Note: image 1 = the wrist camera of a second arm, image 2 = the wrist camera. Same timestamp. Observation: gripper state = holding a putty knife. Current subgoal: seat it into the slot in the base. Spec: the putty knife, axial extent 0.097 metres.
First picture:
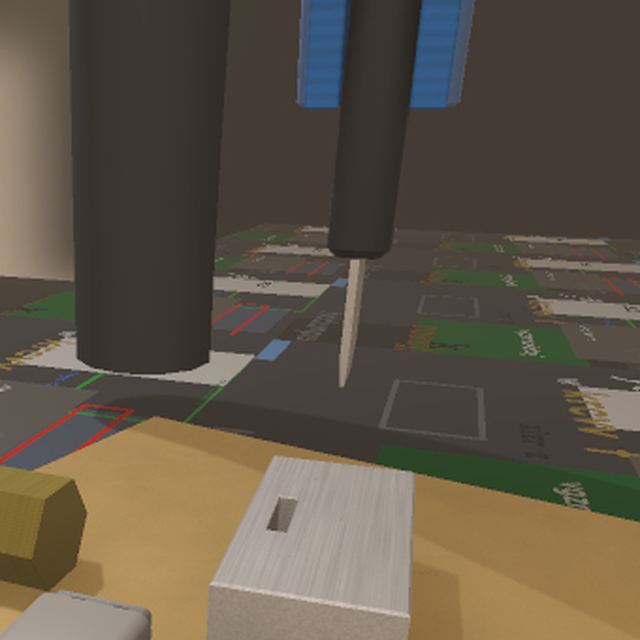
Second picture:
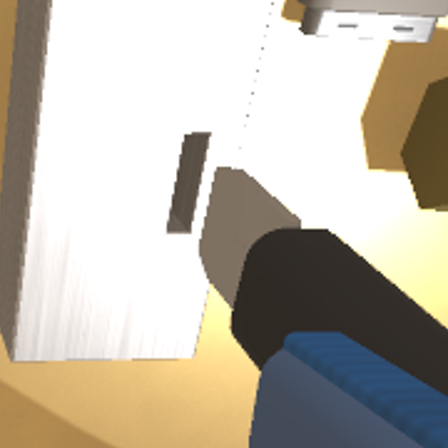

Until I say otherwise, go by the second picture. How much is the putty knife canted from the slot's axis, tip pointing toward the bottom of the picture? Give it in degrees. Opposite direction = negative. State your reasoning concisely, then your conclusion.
Tip at [208, 209]
30 mm back along its center line: [276, 280]
If it were straight, that would be at [276, 281]
The difference has a component of 2.0 px toward the top of the picture
At about 5.76 px/mm, that's 2.0 / 5.76 = 0.3 mm
Its back end leans asin(0.3 / 30) = 1° that way, so its tip points toward the bottom of the picture
=> 1
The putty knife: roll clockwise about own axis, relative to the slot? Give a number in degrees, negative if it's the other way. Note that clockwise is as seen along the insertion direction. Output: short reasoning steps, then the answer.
Across its tip, its midline runs from [199, 249] to [218, 166]
Matched to the slot, that would run from [200, 249] to [217, 166]
So it's rolled about 1° clockwise
=> 1
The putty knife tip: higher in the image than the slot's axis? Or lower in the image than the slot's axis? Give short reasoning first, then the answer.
Tip at [208, 209], slot at [187, 185]
Gap along the axis ≈ 46.7 mm
Pushed straight in, it lands at [135, 130]
Its miss has a component of 56.3 px toward the top of the picture
Scale that way ≈ 4.16 px/mm
Offset = 56.3 / 4.16 = 13.5 mm
=> Higher
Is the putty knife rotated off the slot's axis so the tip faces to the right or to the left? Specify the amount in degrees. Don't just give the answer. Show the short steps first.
Tip at [208, 209]
30 mm back along its center line: [276, 280]
If it were straight, that would be at [276, 281]
The difference has a component of 1.0 px to the left
At about 6.18 px/mm, that's 1.0 / 6.18 = 0.2 mm
Its back end leans asin(0.2 / 30) = 0° that way
=> 0°
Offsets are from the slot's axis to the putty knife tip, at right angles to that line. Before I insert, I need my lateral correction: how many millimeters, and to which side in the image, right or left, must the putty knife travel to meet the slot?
14.8 mm, right
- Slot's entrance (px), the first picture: [283, 513]
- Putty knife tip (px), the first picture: [344, 378]
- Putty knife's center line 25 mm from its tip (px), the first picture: [356, 280]
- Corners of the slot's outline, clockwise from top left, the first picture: [280, 496], [298, 498], [286, 532], [266, 529]
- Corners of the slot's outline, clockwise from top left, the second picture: [185, 133], [210, 133], [189, 233], [166, 233]
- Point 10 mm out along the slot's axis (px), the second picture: [202, 201]
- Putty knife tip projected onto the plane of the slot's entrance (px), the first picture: [327, 539]
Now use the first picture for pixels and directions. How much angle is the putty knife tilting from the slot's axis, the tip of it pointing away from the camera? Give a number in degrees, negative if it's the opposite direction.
1
